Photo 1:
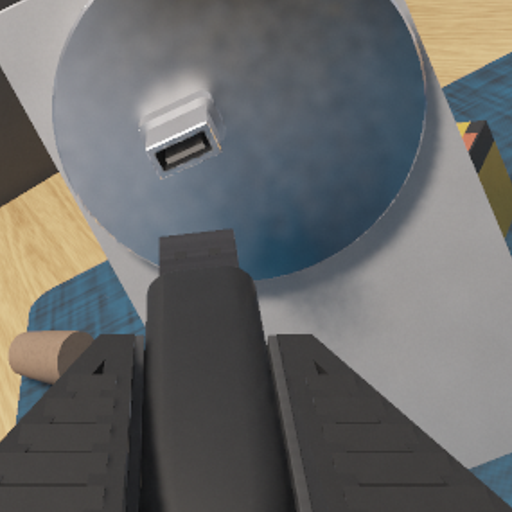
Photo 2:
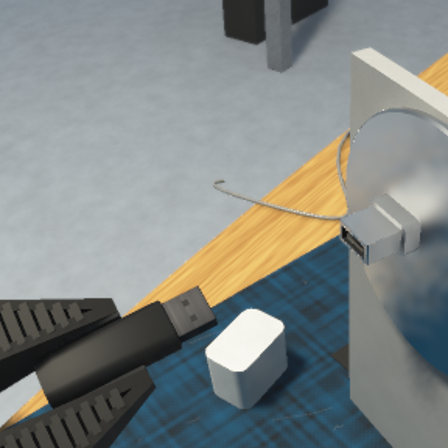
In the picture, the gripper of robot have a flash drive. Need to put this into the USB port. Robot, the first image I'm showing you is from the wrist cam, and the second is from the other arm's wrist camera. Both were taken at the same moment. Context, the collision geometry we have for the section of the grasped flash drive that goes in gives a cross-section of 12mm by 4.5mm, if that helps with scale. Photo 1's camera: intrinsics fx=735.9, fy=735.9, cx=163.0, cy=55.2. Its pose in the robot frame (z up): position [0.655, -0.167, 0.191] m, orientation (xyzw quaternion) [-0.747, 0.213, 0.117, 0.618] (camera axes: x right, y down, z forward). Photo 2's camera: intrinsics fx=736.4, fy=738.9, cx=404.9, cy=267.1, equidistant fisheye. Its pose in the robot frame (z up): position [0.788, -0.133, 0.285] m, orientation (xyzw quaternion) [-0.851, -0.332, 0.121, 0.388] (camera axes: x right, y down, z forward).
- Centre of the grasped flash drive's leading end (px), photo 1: (197, 243)
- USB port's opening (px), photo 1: (183, 151)
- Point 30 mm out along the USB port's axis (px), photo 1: (187, 207)
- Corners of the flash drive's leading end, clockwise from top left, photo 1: (158, 236), (233, 227), (236, 251), (162, 259)
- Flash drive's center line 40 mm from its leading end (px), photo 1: (213, 458)
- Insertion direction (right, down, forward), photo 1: [0.00, -0.23, 0.97]
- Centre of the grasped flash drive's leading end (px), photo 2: (208, 305)
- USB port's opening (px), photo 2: (352, 242)
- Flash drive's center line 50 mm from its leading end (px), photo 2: (52, 383)
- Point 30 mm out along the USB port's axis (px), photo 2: (270, 278)
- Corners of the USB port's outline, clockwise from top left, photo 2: (341, 225), (364, 247), (364, 259), (341, 237)
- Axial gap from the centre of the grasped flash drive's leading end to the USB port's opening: 52 mm
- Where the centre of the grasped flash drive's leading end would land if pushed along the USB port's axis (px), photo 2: (357, 239)
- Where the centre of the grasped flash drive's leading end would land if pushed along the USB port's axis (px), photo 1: (188, 134)
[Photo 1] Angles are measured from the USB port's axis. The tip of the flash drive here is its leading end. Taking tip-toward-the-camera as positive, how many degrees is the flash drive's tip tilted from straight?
7 degrees
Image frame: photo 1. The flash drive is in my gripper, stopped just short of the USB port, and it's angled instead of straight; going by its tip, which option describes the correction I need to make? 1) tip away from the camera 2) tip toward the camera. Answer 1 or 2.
1
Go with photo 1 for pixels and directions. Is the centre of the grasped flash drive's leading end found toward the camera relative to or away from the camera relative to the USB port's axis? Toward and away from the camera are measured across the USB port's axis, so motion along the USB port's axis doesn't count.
Toward
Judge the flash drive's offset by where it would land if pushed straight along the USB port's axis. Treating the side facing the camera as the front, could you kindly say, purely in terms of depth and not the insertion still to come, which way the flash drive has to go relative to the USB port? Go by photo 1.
Toward the back
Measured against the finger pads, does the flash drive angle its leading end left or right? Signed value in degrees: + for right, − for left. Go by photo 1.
0
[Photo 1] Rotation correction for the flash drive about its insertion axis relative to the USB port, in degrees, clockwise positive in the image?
-18
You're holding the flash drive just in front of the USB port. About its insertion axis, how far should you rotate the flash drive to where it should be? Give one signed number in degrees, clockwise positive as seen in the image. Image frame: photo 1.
-18°
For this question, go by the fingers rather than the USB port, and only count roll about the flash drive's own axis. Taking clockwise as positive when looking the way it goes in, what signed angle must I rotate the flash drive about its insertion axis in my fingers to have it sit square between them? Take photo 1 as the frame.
8°
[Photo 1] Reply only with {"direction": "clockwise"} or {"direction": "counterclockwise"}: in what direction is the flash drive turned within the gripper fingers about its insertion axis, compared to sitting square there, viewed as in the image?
{"direction": "counterclockwise"}
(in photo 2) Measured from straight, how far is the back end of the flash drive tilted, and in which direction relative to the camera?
7°, away from the camera
